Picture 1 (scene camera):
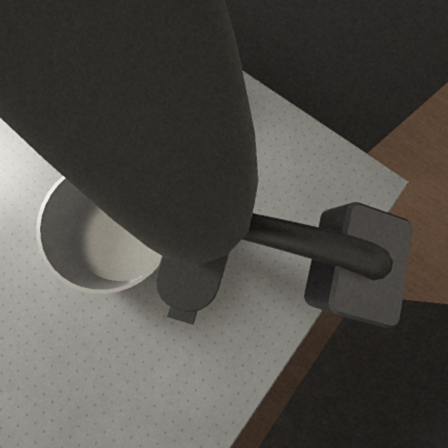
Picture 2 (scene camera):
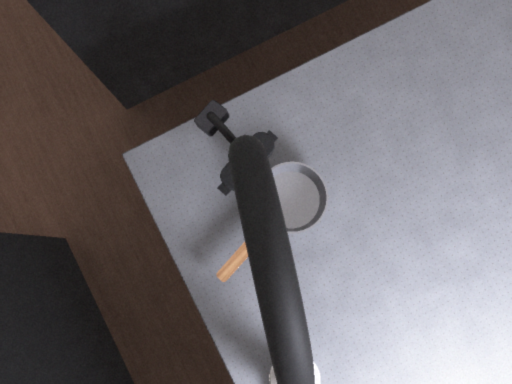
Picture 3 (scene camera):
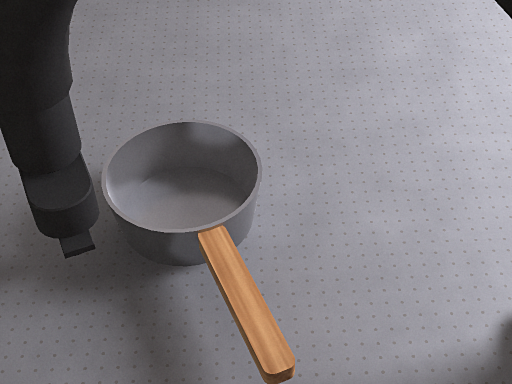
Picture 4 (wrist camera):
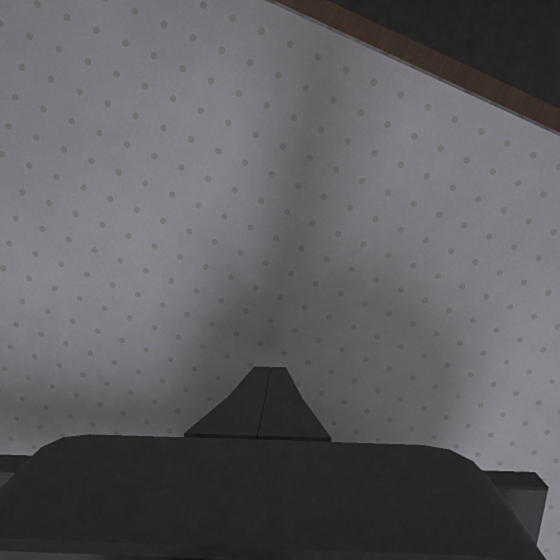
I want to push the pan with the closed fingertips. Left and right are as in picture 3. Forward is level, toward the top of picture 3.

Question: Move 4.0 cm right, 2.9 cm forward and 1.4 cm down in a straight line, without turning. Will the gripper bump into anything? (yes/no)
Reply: yes
